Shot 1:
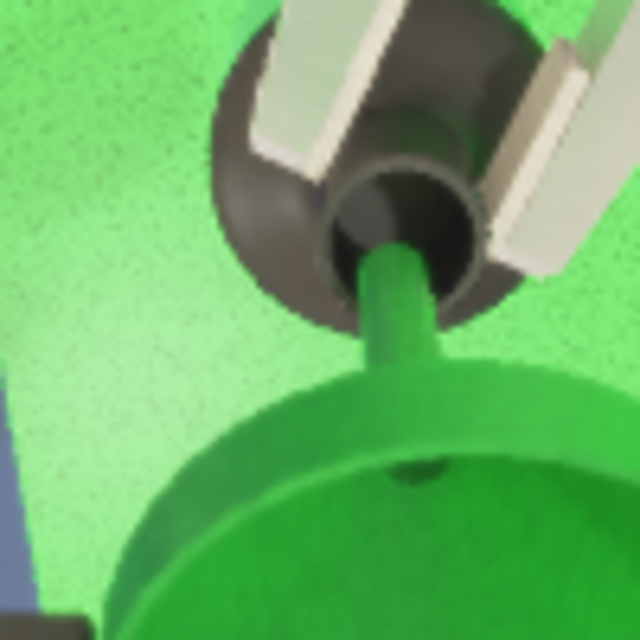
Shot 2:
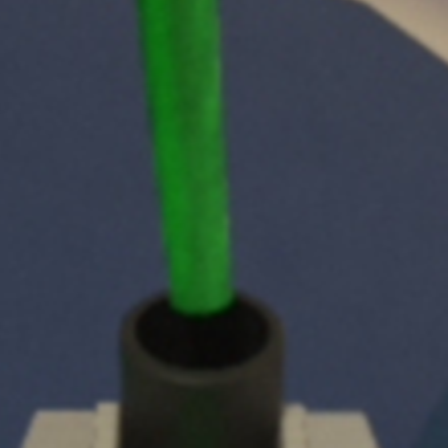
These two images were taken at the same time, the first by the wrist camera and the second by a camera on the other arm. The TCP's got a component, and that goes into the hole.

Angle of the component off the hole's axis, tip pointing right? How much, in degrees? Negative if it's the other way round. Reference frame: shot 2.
6
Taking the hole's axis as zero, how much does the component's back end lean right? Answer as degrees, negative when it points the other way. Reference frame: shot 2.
-6
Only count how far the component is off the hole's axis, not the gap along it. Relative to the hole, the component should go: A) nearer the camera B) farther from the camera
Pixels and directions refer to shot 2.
A
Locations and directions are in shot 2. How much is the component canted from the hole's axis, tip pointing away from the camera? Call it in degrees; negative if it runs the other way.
-9
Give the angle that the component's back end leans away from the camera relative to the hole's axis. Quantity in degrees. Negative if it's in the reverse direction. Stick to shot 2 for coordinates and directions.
9
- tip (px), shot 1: [392, 274]
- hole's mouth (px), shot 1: [401, 242]
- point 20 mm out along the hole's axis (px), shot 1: [410, 304]
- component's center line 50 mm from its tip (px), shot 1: [432, 587]
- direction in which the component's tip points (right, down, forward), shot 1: [0.00, -0.56, 0.83]
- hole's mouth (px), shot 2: [202, 329]
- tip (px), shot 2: [200, 298]
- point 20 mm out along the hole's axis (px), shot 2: [206, 147]
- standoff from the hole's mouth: 1.9 mm
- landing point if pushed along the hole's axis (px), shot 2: [200, 314]
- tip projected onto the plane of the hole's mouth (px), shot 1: [391, 268]
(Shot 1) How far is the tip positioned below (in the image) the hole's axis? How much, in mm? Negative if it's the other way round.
2.4
